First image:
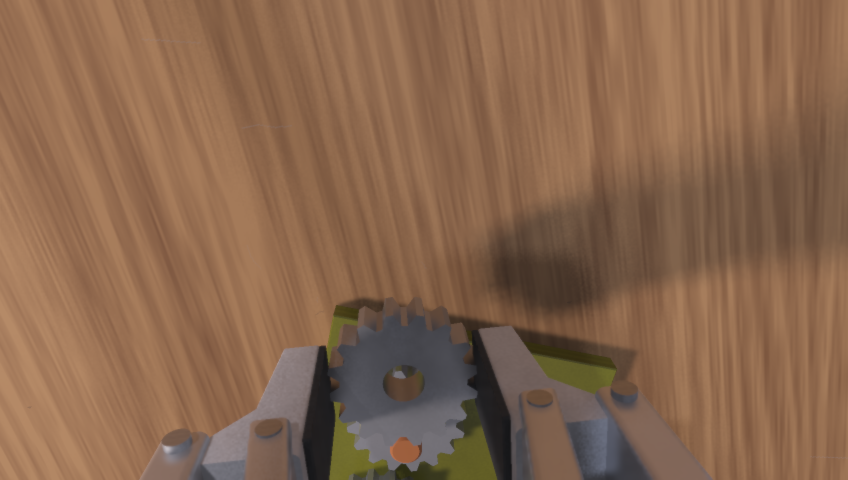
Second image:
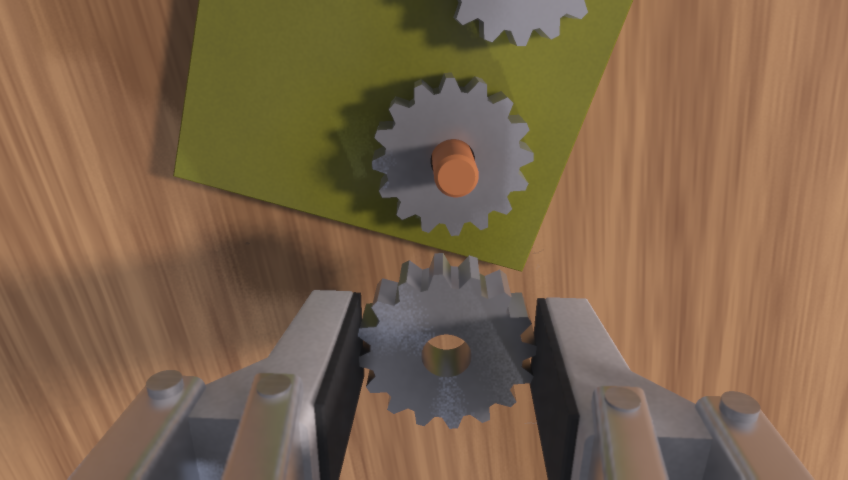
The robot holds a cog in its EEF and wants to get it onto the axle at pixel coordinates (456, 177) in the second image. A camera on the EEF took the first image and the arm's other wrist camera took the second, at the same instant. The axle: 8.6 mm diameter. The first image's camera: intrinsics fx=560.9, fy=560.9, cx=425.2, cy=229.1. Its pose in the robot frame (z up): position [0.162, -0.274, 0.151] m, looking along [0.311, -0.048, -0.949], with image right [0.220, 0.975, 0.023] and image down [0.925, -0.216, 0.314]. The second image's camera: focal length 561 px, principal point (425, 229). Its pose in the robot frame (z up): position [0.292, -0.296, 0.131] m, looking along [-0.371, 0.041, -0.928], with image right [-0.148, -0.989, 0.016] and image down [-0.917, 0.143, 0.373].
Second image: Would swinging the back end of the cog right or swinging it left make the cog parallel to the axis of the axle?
Right
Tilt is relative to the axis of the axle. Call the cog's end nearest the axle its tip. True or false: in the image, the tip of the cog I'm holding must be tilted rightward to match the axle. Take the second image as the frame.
False
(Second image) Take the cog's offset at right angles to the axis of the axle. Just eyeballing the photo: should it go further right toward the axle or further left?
It should go further right.
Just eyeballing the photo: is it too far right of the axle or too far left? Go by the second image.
It's too far left.
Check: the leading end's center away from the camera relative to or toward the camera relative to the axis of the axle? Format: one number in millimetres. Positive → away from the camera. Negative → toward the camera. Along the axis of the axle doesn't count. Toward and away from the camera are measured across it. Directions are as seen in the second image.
29.9
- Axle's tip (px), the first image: (405, 451)
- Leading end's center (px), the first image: (402, 361)
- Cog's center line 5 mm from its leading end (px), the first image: (403, 372)
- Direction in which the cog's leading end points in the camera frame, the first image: [-0.07, -0.31, 0.95]
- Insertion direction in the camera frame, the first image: [-0.02, -0.31, 0.95]
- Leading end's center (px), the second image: (446, 329)
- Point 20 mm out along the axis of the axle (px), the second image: (465, 213)
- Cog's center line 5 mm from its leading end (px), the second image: (446, 343)
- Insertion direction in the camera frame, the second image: [-0.02, -0.37, 0.93]
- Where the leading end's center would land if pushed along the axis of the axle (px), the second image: (445, 316)
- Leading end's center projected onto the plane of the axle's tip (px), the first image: (402, 349)
